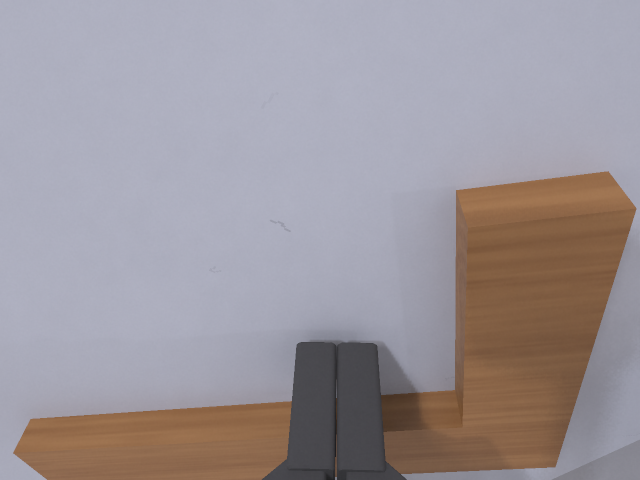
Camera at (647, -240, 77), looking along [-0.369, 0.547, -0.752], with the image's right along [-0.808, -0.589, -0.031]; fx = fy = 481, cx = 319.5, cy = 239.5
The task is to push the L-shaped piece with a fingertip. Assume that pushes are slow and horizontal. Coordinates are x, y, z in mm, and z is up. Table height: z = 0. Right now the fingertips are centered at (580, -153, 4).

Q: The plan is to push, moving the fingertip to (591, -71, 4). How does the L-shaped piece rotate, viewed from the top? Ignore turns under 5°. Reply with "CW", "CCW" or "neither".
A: CCW
